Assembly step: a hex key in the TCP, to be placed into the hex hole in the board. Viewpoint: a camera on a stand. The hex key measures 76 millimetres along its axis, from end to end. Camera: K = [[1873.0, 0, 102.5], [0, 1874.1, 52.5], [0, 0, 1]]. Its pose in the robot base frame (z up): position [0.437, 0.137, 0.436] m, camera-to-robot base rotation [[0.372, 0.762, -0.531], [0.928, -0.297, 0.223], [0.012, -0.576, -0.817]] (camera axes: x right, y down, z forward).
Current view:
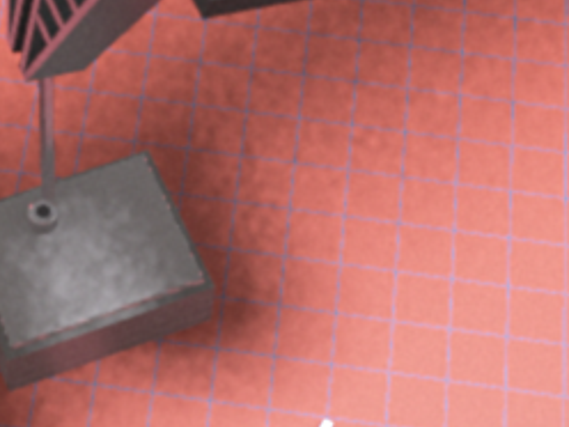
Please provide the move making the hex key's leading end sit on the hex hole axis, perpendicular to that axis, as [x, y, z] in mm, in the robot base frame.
[1.4, -1.9, 0.0]
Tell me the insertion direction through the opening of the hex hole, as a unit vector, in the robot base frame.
[0.00, 0.00, -1.00]
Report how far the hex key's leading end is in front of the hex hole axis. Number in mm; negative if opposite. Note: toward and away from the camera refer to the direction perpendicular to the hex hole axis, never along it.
-1.9
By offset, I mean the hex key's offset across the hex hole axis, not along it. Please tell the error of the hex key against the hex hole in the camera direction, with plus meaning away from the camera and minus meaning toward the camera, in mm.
+1.9 mm
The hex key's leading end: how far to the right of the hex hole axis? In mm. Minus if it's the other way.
+1.4
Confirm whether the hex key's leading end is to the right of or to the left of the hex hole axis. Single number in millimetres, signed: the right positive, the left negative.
+1.4
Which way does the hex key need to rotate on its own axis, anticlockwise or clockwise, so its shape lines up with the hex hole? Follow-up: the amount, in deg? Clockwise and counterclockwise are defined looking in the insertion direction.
Can't tell exactly from this view: probably between 15° clockwise and 27° anticlockwise. I'd look again from closer, or from another side.
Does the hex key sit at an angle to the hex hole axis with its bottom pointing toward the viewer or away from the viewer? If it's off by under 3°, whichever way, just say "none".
none
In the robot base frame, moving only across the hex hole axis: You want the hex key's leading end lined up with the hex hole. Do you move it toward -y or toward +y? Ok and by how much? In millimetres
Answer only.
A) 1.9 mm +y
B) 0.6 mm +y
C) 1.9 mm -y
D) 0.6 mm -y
C
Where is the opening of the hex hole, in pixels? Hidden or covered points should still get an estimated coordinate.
x=42, y=211
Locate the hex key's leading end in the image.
x=48, y=194
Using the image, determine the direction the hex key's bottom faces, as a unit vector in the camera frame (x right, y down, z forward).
[-0.01, 0.59, 0.80]
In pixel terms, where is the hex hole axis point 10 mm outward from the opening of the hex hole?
x=42, y=188
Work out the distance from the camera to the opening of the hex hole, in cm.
43.0 cm
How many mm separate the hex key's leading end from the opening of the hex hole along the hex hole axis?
4.0 mm
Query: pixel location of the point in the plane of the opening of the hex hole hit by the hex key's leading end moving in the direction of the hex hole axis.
x=48, y=203
